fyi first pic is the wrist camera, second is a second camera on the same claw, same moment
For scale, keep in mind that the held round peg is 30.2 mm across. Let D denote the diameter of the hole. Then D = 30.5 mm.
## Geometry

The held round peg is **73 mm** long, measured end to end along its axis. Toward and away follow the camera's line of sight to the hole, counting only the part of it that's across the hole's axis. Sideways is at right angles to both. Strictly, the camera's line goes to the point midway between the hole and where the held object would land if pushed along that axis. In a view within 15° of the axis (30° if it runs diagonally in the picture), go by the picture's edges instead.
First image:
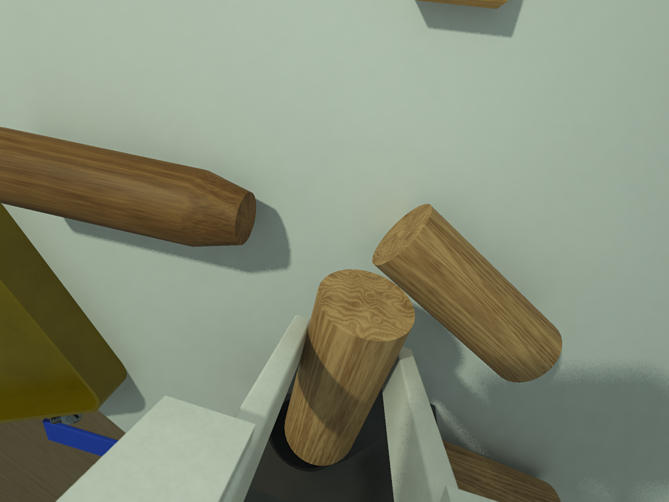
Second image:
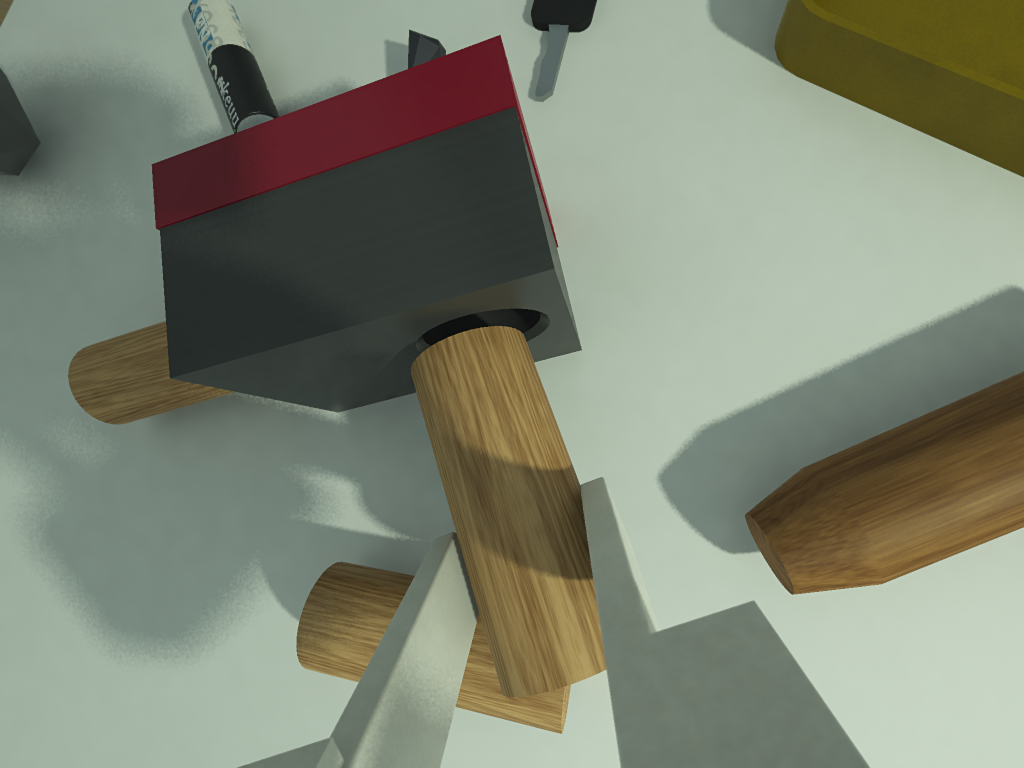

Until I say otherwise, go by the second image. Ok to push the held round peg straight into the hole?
Not yet. Swing the held round peg's rear end 7° to the left and 7° away from the viewer, pivoting on its tip. Shift the held round peg 4.8 mm to the right and 0.9 mm toward the viewer. Then push it straight in.
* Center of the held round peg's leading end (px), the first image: [320, 426]
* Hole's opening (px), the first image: [306, 427]
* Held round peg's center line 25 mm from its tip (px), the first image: [332, 392]
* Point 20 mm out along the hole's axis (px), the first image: [322, 400]
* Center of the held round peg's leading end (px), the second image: [469, 357]
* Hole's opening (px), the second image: [483, 335]
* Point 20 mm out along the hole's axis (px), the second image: [499, 411]
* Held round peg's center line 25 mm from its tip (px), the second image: [499, 449]
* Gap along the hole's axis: 4.6 mm
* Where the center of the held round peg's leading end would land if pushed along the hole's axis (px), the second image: [465, 340]
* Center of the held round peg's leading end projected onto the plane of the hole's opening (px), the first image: [316, 432]
